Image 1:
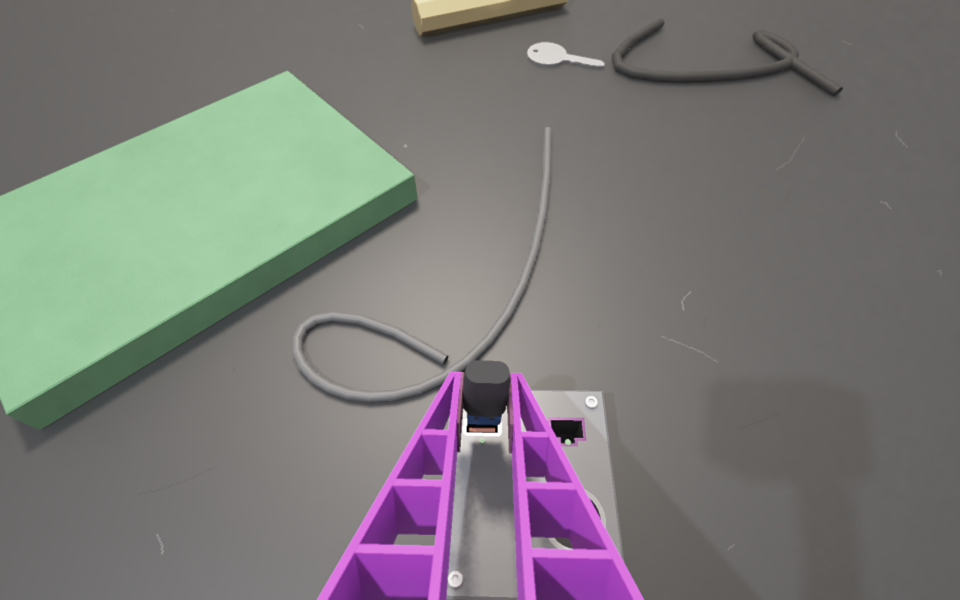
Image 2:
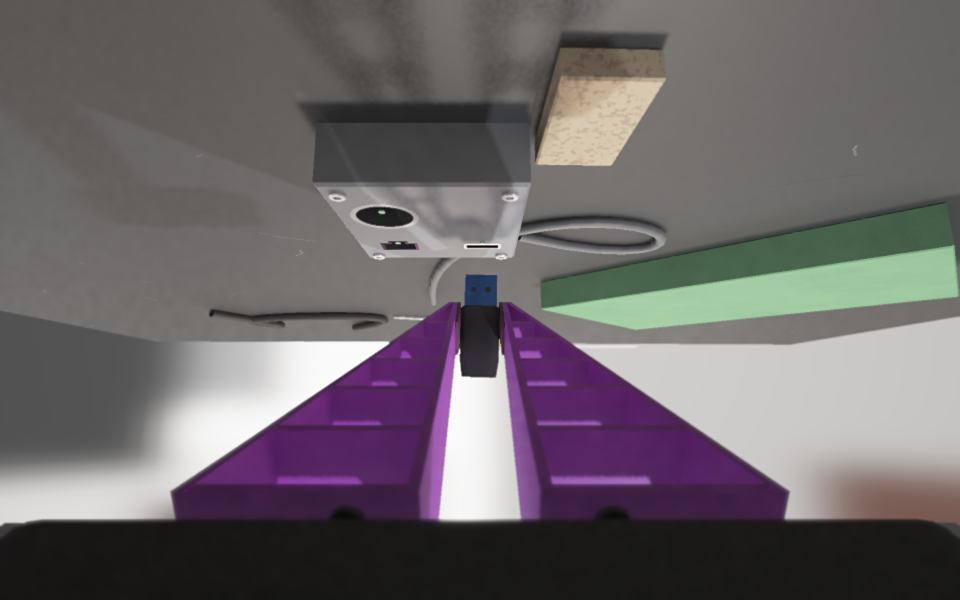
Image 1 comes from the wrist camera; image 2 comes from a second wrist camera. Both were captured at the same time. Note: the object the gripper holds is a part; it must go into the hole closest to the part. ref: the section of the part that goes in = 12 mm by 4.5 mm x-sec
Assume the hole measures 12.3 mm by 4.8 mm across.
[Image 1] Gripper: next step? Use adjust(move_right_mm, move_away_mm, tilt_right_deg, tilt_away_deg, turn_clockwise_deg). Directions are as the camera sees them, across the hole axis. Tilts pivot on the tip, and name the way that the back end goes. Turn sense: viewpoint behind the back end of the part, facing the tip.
adjust(-0.4, 1.2, -2, 0, 0)
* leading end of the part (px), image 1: (483, 418)
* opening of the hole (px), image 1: (482, 427)
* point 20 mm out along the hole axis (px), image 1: (482, 406)
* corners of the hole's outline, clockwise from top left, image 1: (466, 420), (498, 421), (498, 433), (465, 432)
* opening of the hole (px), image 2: (482, 246)
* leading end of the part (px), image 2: (481, 275)
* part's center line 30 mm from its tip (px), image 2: (479, 355)
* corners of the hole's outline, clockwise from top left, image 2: (466, 244), (498, 244), (498, 248), (466, 248)
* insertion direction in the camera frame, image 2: [0.00, -0.98, 0.20]
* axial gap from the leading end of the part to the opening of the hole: 12 mm
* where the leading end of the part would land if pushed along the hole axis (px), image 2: (481, 245)
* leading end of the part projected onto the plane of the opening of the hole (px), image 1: (483, 430)
